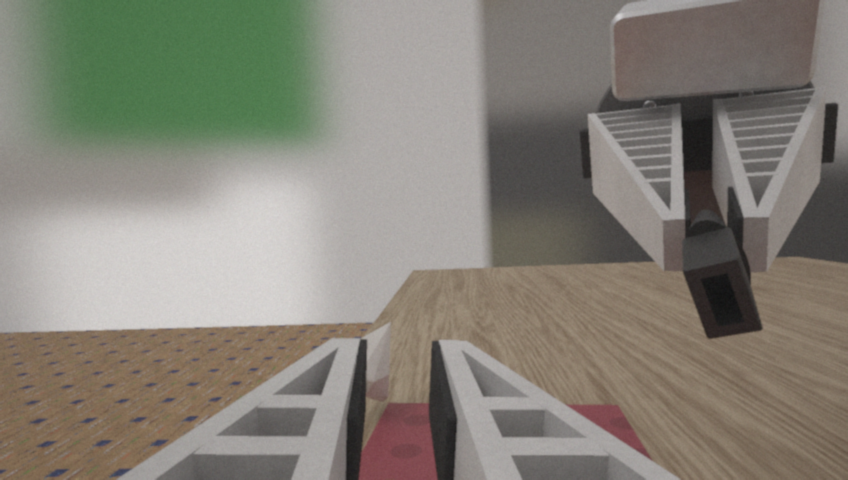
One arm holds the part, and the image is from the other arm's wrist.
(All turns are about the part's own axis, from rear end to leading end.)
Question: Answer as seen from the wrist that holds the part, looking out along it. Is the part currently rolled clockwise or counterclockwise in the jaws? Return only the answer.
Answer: Clockwise
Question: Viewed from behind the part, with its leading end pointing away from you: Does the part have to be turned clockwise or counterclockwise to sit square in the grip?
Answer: Counterclockwise
